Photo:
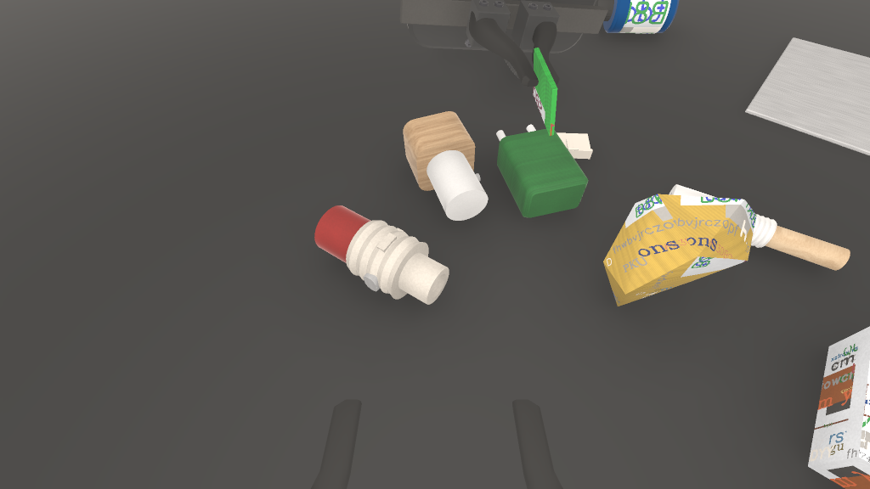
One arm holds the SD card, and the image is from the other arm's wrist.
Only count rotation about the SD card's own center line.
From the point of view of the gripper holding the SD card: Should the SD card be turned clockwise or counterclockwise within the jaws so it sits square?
Counterclockwise
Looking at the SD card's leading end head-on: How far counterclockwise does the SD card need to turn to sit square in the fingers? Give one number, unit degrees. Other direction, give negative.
-17.0
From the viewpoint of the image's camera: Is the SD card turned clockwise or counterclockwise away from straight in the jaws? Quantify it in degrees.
17.0° counterclockwise
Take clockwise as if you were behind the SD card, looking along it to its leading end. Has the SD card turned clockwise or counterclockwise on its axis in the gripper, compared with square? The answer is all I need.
Clockwise
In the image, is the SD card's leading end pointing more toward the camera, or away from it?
Toward
